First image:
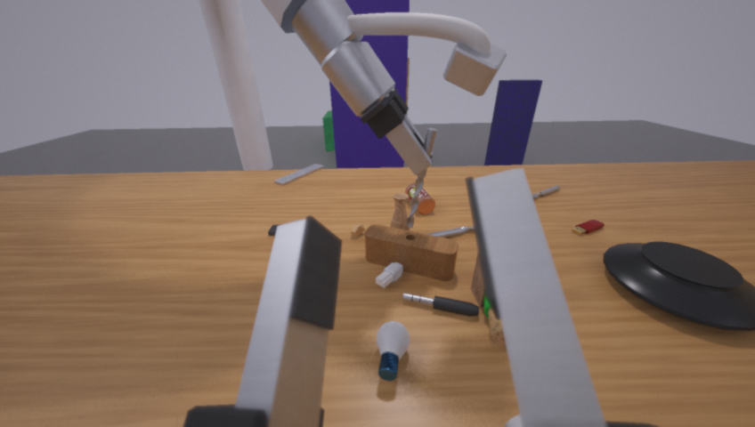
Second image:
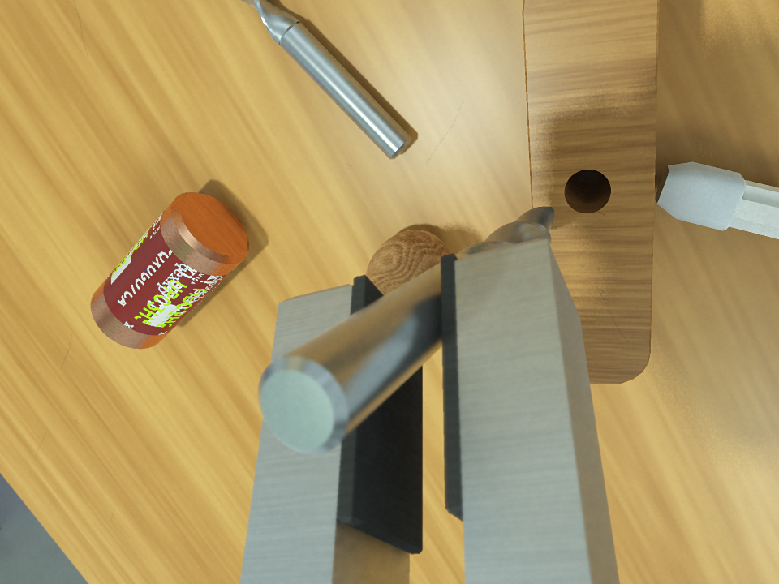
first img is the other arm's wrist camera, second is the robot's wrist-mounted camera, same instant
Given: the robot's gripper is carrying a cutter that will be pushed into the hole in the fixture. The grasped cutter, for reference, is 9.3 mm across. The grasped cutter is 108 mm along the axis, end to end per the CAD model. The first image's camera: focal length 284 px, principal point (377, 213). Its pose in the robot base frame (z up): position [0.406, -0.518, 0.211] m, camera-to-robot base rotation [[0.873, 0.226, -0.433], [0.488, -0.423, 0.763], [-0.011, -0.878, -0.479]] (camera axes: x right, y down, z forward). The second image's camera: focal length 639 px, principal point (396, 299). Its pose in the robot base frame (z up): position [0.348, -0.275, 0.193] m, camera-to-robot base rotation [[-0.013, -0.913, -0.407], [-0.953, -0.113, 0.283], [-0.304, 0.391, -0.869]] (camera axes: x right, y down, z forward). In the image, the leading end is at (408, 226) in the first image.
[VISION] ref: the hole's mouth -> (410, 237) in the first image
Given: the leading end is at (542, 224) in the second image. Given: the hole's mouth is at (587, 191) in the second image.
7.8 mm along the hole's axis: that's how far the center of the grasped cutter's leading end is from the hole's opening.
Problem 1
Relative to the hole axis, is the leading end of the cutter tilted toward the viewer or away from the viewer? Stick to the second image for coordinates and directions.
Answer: away
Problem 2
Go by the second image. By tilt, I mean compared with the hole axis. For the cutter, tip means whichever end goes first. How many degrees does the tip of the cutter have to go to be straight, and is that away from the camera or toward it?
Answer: 7°, toward the camera
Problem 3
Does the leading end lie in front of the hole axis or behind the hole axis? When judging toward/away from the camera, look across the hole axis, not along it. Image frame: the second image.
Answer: behind
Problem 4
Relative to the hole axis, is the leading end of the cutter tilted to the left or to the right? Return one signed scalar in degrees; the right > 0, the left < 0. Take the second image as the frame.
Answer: 7
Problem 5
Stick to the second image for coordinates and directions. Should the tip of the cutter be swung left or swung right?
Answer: It should be swung left.
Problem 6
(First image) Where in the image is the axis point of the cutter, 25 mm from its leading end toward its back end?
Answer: (413, 206)
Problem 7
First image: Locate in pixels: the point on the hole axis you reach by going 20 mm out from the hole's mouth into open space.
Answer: (411, 221)
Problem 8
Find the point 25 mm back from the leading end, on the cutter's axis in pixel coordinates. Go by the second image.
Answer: (518, 243)
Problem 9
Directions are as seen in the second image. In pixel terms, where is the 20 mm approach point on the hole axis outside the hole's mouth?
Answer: (583, 214)
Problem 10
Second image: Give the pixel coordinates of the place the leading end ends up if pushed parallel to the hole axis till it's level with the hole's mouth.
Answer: (546, 215)
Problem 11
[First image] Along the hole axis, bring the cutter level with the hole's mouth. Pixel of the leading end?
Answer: (408, 232)
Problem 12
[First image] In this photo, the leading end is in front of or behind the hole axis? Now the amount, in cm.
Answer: 1.1 cm behind
